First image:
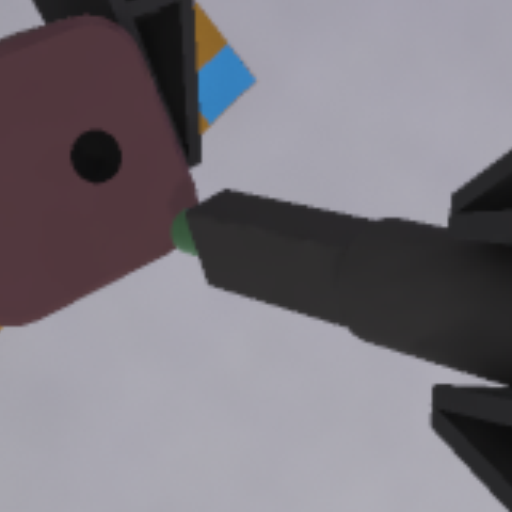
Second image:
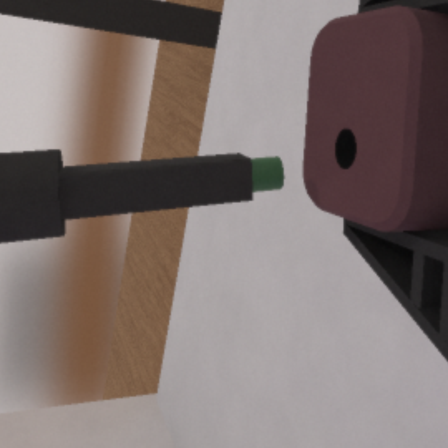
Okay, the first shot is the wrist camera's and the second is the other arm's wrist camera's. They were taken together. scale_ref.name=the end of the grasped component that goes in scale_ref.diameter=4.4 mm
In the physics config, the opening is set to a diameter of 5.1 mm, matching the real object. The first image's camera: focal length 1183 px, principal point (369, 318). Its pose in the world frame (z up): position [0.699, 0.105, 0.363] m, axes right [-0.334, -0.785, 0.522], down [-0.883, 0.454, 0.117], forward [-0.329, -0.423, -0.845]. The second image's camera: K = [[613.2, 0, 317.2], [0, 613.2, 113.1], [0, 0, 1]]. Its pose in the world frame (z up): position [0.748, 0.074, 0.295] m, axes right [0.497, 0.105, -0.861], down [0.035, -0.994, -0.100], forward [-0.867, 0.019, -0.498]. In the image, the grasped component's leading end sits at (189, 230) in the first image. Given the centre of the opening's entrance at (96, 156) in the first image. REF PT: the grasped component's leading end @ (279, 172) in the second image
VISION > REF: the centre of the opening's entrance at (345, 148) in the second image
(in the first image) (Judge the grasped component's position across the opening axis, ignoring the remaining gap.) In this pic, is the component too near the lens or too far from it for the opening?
Too far

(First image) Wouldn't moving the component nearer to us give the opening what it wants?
Yes

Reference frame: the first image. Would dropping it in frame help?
No

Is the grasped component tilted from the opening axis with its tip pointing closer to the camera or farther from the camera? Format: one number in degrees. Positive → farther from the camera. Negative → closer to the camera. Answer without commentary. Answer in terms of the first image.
-11

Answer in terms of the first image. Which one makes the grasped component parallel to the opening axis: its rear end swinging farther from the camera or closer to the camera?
Closer

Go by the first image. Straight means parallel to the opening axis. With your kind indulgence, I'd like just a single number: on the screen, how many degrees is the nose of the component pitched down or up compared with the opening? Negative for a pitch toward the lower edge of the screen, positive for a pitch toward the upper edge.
+5°

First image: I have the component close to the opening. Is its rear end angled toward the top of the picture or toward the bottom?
Bottom
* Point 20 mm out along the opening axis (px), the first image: (188, 156)
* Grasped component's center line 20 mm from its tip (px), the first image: (329, 266)
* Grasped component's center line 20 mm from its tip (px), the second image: (121, 186)
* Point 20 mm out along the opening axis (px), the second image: (185, 142)
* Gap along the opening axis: 4 mm
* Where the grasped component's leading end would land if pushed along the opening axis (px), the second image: (307, 173)
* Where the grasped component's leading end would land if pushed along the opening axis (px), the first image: (171, 228)
